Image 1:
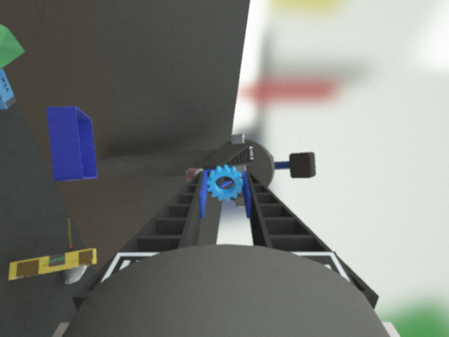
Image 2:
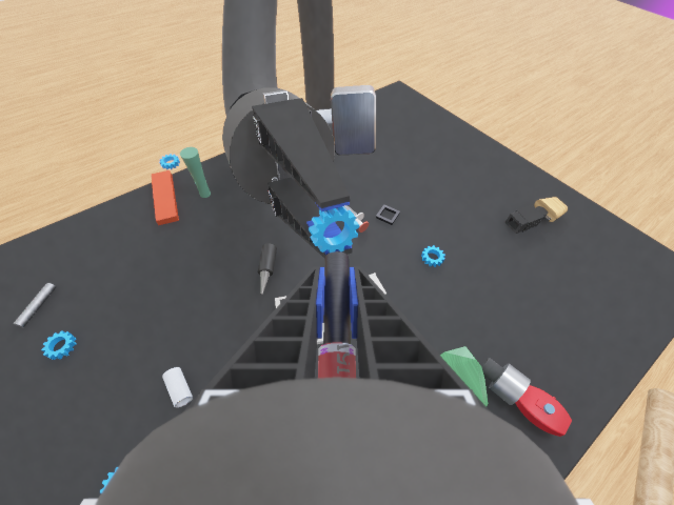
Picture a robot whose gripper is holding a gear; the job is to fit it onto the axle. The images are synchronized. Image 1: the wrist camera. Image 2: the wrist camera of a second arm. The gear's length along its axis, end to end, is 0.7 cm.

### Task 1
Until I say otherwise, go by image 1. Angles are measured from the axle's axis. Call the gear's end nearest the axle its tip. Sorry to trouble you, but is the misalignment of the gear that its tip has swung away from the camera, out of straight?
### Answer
Yes

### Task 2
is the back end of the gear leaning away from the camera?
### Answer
no

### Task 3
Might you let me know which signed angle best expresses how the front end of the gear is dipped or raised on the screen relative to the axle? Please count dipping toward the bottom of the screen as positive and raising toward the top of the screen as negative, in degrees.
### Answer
-25.9°

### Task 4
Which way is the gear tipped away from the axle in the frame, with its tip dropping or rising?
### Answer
rising

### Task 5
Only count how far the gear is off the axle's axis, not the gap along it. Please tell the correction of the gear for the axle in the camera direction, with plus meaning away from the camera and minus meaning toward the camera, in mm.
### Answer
-1.6 mm

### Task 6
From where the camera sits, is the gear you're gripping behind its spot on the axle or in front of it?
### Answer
Behind

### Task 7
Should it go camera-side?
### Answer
Yes.
